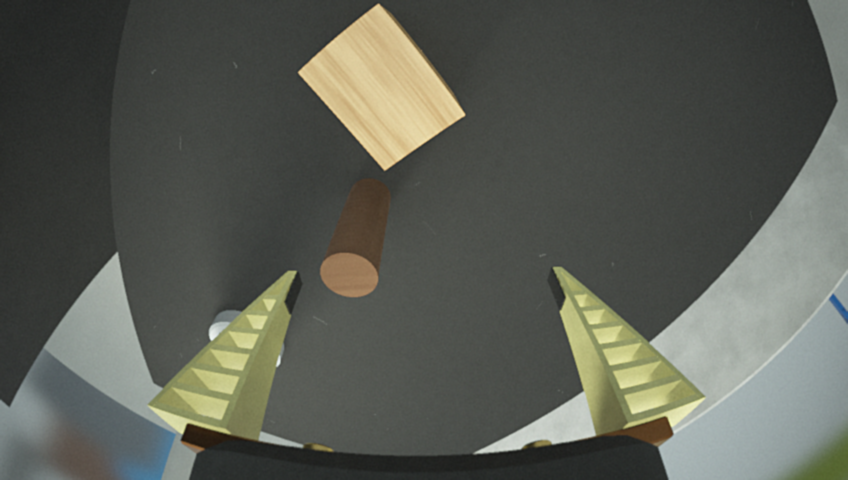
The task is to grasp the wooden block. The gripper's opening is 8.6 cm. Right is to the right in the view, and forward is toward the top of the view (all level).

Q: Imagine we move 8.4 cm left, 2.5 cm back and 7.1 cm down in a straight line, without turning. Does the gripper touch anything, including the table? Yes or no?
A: Yes
